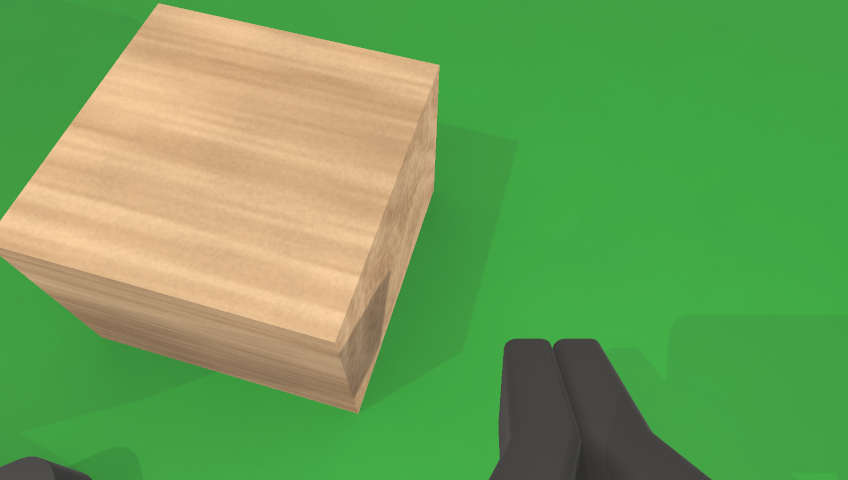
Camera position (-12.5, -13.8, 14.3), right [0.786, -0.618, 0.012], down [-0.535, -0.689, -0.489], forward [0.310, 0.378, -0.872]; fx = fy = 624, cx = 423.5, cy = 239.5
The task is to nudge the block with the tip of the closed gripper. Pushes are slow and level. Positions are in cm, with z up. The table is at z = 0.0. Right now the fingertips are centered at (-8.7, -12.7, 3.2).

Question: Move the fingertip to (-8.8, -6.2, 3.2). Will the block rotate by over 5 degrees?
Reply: Yes.

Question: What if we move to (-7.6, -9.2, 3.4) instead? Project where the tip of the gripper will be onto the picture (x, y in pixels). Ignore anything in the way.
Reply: (469, 218)
